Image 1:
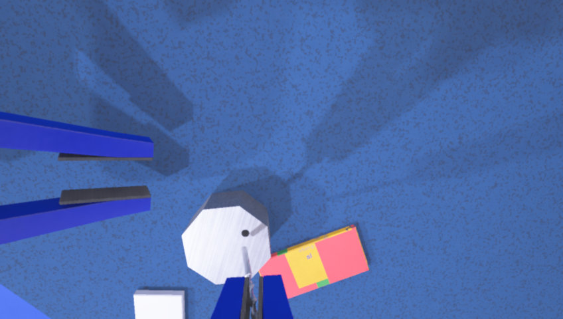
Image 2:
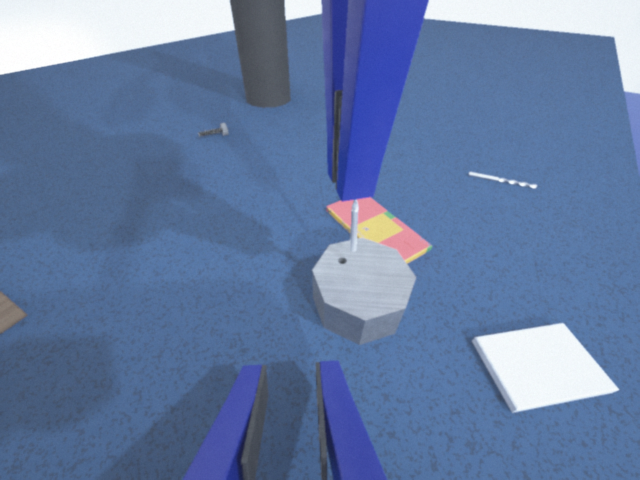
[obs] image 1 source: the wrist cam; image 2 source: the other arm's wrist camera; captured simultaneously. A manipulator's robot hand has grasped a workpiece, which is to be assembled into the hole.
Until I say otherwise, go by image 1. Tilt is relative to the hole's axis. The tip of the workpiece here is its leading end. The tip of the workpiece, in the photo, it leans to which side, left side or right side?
left

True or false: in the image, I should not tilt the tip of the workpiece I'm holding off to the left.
True

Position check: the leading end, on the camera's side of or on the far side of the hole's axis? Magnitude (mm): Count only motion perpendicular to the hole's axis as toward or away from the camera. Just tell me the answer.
far side, 5.1 mm

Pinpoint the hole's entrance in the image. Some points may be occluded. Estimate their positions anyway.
(245,233)

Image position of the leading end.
(244,248)

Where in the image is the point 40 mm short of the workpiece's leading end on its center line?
(253,304)

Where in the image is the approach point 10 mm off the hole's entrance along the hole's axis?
(243,243)

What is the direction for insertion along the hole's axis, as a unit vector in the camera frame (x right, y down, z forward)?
[-0.06, -0.24, 0.97]

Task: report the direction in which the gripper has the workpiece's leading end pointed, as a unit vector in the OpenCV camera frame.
[-0.23, -0.23, 0.95]

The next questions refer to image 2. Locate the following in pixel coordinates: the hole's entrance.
(342,260)

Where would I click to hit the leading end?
(353,250)

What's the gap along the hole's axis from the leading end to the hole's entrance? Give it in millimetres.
7.1 mm

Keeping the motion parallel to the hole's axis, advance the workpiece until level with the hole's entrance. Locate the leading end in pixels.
(351,259)

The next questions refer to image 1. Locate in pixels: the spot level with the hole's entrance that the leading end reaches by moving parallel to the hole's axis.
(245,241)

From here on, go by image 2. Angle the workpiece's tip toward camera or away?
away

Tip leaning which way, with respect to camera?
Toward the camera.
